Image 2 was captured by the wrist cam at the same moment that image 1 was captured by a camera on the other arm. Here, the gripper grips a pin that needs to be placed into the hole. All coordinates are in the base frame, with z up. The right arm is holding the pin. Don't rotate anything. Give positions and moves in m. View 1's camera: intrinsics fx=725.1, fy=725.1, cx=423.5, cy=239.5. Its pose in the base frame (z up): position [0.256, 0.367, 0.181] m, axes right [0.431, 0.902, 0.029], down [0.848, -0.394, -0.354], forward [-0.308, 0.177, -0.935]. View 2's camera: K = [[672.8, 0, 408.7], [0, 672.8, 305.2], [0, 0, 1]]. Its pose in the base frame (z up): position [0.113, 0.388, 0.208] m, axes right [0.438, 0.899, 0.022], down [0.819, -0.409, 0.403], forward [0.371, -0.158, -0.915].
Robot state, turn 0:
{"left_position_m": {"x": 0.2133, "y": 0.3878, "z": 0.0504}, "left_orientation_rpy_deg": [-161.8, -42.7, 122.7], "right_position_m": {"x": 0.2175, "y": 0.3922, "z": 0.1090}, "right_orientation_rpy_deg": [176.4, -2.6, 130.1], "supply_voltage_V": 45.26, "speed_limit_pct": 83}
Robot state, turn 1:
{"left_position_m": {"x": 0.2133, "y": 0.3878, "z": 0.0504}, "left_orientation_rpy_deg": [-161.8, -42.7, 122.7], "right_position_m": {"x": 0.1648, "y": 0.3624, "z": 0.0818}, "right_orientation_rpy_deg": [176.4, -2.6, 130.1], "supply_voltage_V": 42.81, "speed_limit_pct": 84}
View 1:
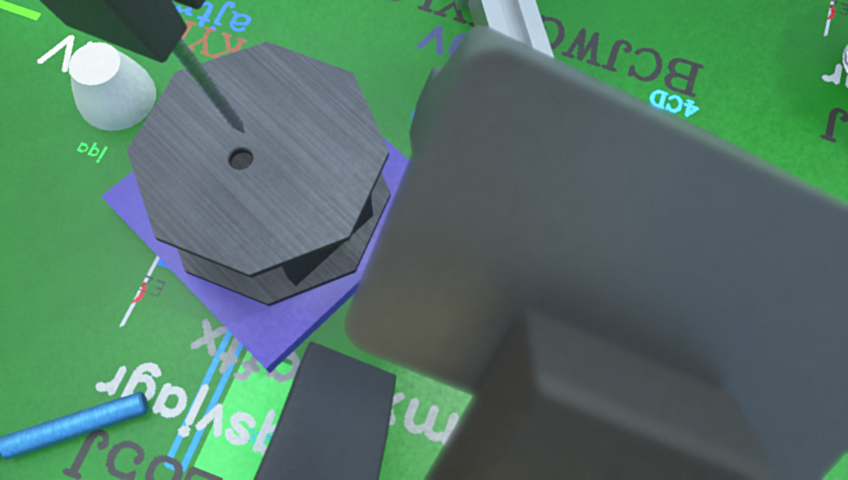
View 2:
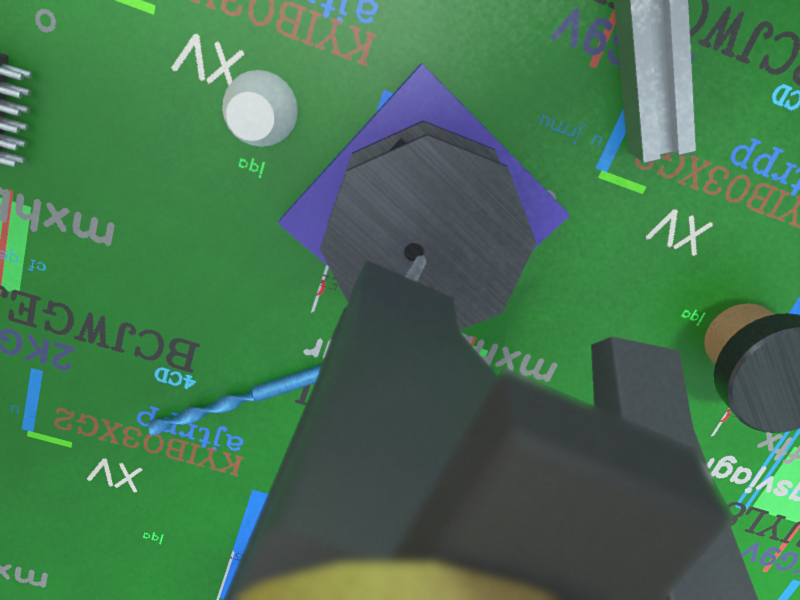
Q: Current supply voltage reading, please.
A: 42.81 V

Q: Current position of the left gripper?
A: {"x": 0.2133, "y": 0.3878, "z": 0.0504}

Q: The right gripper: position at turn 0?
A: {"x": 0.2175, "y": 0.3922, "z": 0.1090}

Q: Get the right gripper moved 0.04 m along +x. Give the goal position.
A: {"x": 0.2048, "y": 0.3624, "z": 0.0818}

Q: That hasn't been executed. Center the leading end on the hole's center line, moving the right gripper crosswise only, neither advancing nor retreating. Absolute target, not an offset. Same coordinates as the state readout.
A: {"x": 0.1656, "y": 0.3595, "z": 0.0818}
